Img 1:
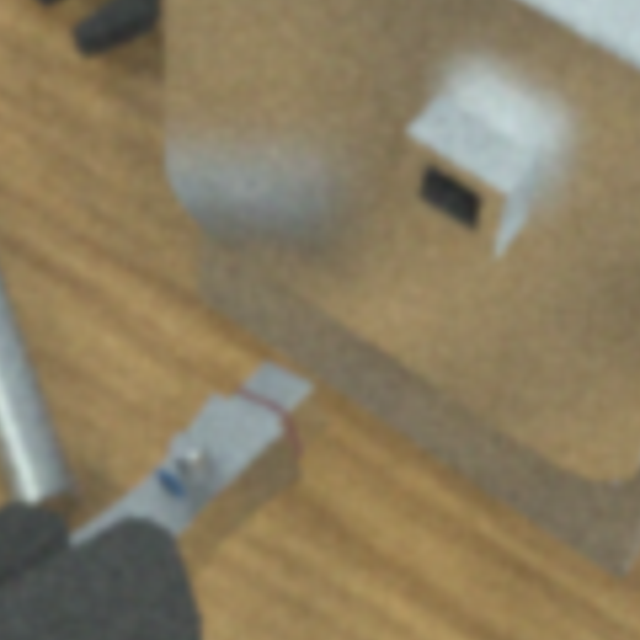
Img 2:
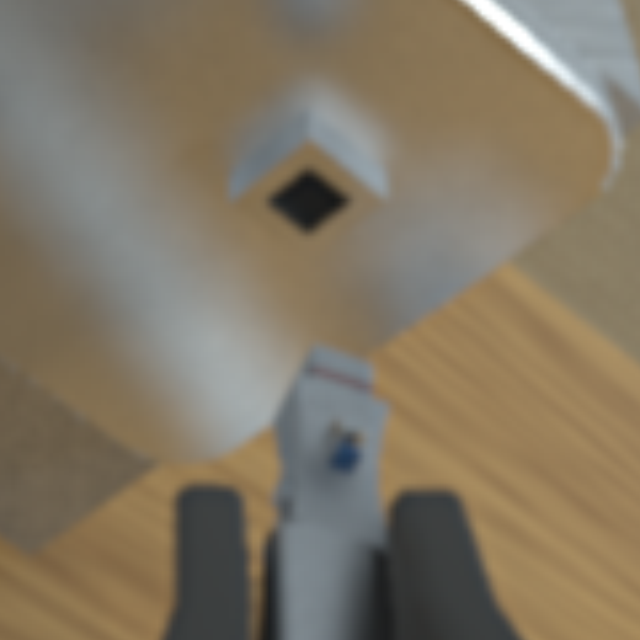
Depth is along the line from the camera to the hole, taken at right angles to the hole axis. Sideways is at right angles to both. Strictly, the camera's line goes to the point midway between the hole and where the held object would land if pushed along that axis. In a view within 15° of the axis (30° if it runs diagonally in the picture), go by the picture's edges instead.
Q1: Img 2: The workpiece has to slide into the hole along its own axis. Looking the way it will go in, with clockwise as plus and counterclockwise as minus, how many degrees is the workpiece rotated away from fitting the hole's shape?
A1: -24°
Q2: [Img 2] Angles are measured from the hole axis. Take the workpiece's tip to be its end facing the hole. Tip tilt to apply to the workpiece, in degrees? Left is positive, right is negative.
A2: +2°
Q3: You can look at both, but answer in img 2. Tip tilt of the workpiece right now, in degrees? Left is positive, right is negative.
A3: -2°
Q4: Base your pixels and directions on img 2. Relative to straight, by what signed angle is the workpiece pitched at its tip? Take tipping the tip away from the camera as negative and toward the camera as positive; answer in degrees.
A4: -2°
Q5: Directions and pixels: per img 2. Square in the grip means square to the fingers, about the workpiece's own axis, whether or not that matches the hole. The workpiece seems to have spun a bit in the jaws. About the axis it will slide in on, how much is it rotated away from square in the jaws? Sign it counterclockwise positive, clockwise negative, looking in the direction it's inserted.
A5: -20°
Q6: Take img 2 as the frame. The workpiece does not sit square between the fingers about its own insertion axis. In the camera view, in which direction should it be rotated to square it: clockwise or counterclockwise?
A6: Counterclockwise
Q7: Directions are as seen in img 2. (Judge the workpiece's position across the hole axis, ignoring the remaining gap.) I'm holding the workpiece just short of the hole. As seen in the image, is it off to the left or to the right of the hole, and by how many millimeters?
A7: To the right, 1.3 mm
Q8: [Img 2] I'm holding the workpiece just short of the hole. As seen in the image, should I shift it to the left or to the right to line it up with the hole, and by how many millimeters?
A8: To the left, 1.3 mm
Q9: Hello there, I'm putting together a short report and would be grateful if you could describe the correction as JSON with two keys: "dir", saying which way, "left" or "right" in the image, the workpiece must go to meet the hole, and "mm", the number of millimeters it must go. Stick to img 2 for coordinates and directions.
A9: {"dir": "left", "mm": 1.3}
